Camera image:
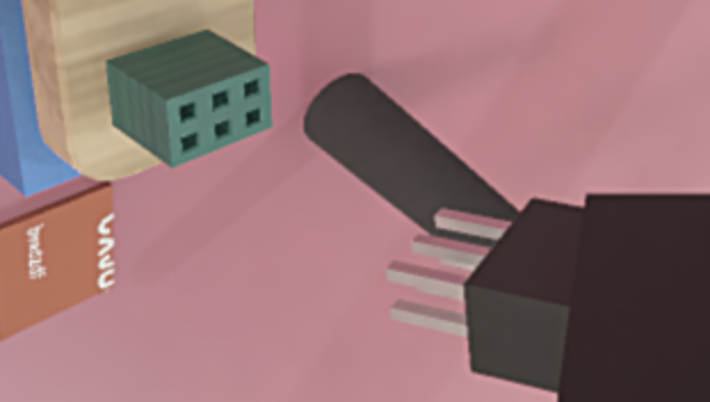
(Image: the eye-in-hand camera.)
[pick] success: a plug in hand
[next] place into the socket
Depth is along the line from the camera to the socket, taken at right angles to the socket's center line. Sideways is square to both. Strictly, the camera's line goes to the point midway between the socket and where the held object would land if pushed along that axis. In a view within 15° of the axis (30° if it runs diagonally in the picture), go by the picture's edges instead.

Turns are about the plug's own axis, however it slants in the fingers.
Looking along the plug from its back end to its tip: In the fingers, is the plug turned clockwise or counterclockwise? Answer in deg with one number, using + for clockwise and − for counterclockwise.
0
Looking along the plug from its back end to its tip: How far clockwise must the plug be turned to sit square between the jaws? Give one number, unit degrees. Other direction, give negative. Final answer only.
0
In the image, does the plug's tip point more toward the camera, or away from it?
away
